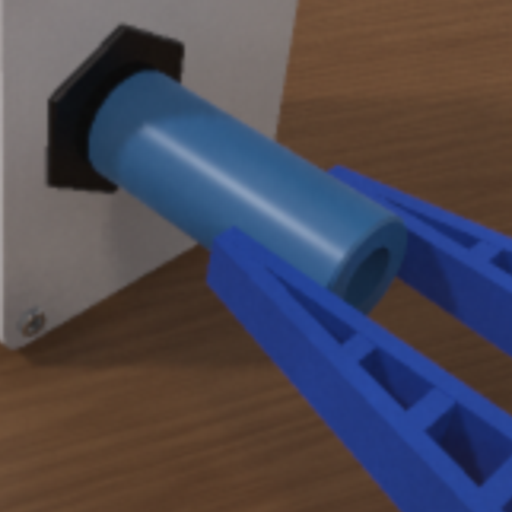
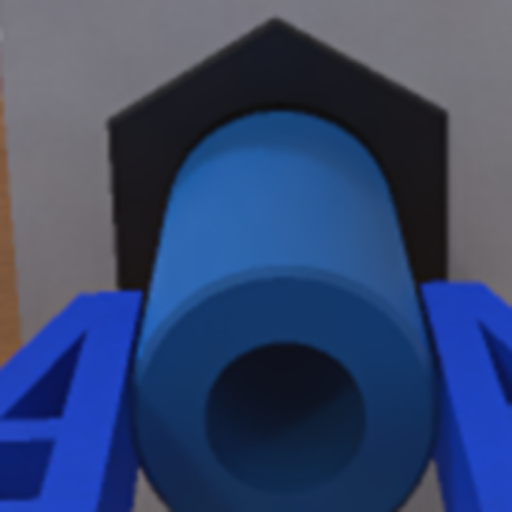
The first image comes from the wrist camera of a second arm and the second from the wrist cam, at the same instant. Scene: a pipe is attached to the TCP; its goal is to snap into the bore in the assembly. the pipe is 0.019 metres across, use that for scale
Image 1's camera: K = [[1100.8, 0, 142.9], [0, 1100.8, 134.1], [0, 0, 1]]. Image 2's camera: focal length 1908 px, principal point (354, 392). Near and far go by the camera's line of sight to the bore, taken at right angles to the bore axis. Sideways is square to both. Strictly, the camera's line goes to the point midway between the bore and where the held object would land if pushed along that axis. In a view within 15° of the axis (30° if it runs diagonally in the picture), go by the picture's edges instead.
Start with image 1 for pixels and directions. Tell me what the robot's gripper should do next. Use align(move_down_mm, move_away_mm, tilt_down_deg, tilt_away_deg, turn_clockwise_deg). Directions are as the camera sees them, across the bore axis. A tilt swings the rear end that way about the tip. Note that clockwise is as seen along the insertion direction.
align(-0.1, 0.0, 0, 0, 0)
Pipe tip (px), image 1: (132, 124)
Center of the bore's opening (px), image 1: (120, 115)
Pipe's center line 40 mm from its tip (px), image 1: (325, 250)
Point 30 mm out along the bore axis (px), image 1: (256, 205)
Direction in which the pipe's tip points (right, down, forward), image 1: [-0.68, -0.45, 0.58]
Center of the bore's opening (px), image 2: (281, 214)
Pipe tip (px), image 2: (280, 224)
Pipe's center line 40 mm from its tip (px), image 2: (284, 379)
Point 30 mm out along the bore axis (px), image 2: (284, 319)
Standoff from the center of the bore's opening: 3 mm
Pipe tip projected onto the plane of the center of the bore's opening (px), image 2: (280, 215)
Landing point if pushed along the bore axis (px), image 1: (119, 115)
